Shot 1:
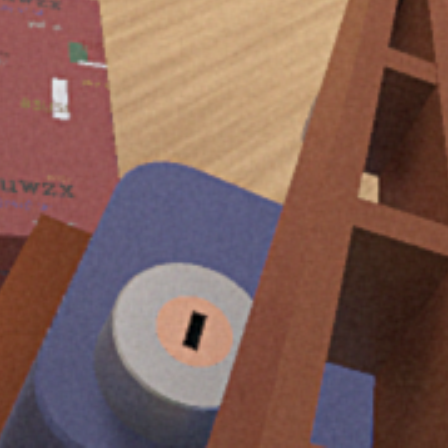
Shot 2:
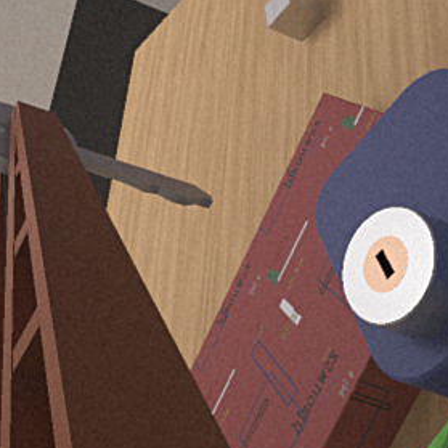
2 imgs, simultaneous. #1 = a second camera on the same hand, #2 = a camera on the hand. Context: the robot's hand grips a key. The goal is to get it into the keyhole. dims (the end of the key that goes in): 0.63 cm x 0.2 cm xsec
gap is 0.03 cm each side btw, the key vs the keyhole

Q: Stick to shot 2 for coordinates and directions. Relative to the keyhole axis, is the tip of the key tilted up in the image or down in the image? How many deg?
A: up, 2°

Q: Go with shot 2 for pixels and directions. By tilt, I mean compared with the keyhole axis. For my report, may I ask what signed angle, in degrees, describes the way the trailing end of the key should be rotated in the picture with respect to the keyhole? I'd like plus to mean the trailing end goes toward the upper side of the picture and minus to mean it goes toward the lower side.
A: +2°

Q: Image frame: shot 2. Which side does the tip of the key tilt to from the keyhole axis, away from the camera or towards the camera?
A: away

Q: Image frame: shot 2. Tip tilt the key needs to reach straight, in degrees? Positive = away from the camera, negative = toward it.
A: -3°

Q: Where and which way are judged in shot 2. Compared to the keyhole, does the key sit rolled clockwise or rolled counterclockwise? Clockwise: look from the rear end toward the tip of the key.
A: counterclockwise

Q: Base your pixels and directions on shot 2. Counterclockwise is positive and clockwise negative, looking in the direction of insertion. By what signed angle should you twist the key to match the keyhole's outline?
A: -6°

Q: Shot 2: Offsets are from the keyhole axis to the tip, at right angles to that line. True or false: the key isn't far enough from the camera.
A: True

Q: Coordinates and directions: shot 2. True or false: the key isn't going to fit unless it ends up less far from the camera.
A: False
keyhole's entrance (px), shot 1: [194, 330]
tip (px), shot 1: [308, 138]
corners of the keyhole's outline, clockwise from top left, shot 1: [192, 309], [207, 316], [197, 352], [181, 345]
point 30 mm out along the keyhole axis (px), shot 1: [272, 188]
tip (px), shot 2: [209, 202]
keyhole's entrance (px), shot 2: [384, 263]
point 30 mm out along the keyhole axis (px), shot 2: [258, 216]
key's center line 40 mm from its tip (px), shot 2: [22, 141]
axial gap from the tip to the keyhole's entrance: 42 mm
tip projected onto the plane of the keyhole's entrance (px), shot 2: [391, 270]
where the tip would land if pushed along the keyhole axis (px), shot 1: [195, 344]
